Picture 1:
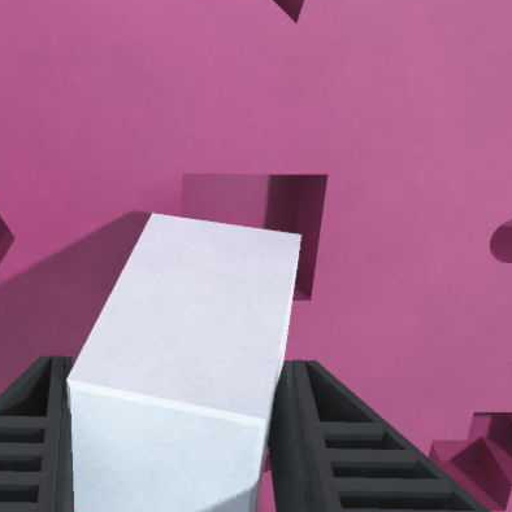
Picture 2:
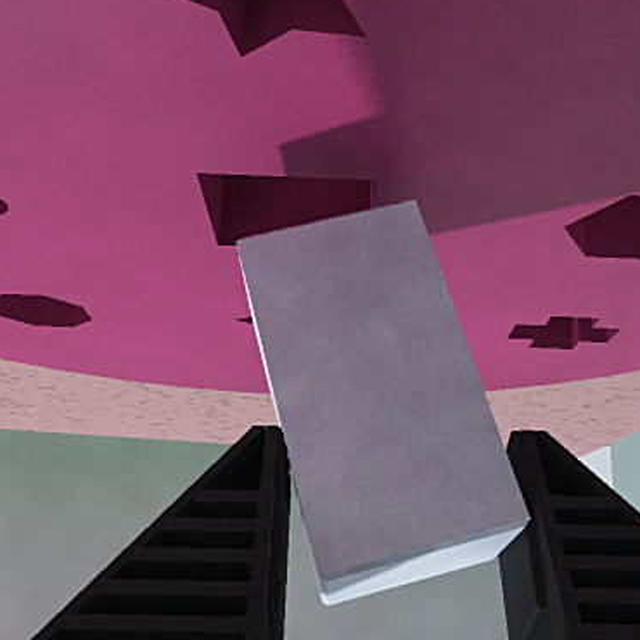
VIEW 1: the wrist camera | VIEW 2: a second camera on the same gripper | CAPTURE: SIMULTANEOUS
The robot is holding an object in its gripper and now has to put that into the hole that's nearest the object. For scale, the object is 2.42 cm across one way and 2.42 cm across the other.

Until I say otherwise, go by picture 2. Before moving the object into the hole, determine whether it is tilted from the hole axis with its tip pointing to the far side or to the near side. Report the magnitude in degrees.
Far side, 6°

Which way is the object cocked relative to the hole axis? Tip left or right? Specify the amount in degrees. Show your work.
Tip at (326, 259)
30 mm back along its center line: (385, 458)
If it were straight, that would be at (316, 470)
The difference has a component of 67.4 px right
At about 7.69 px/mm, that's 67.4 / 7.69 = 8.8 mm
Its back end leans asin(8.8 / 30) = 17° that way, so its tip points left
=> Left, 17°

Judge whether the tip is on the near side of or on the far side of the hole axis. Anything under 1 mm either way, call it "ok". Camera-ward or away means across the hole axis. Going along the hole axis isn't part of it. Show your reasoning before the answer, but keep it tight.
Picture 2: tip at (326, 259), hole at (289, 215)
Picture 1: tip at (220, 283), hole at (249, 239)
Let g be the gap along the axis, d the offset away from picture 2's camera, and s the offset to the right in picture 2
s ≈ 5.7 mm
In picture 2 it looks 5.9 mm out along the axis: 0.9 g + 0.43 d - 0.01 s = 5.9
In picture 1 it looks 5.3 mm out along the axis: 0.47 g - 0.8 d - 0.38 s = 5.3
Solving: g = 8.6 mm, d = -4.3 mm
=> Near side
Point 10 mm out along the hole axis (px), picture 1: (259, 265)
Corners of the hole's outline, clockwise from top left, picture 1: (182, 173), (328, 174), (310, 300), (175, 299)
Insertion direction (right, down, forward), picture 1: [-0.01, -0.43, 0.90]
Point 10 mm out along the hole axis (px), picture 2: (285, 277)
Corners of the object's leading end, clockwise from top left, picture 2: (240, 238), (408, 199), (398, 277), (255, 311)
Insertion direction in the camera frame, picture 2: [0.04, -0.94, 0.35]
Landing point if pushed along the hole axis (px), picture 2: (329, 205)
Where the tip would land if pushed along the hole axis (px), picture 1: (214, 259)
